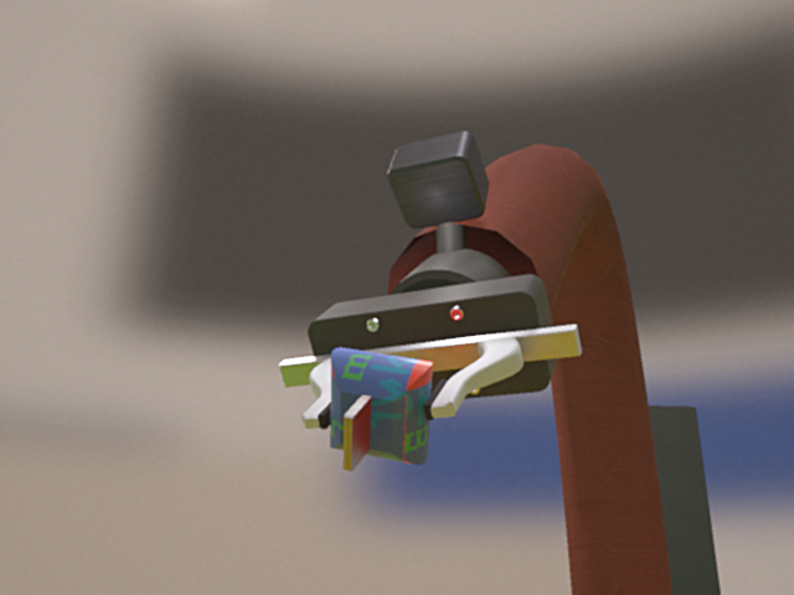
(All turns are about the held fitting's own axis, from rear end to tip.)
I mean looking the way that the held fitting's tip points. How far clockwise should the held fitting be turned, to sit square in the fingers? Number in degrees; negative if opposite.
16
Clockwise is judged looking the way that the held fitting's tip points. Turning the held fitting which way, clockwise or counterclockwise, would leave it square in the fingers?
clockwise
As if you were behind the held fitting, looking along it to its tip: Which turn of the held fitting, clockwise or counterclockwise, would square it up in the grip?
clockwise
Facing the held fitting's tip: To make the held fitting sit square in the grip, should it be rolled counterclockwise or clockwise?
counterclockwise
